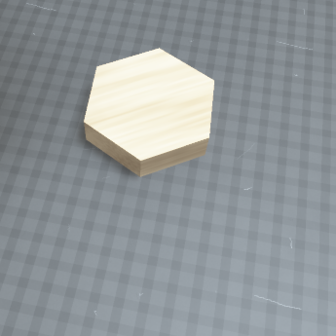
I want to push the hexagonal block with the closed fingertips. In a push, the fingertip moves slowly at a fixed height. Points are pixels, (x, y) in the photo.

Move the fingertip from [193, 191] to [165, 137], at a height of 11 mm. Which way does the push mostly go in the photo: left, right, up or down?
up

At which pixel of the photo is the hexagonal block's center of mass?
[150, 110]

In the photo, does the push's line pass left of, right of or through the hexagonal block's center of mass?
Through it

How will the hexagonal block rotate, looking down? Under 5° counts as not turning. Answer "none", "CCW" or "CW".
none
